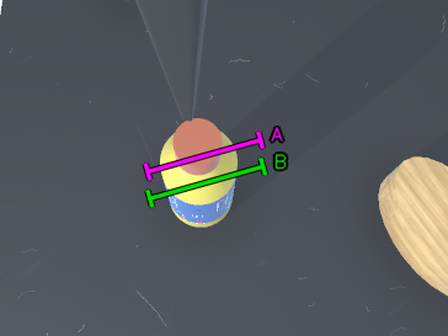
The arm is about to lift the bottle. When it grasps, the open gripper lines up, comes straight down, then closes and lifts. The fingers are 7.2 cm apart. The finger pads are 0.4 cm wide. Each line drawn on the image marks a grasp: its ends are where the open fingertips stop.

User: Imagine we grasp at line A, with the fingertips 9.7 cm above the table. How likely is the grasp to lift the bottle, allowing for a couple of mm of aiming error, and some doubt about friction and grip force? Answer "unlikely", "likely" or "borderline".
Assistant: likely
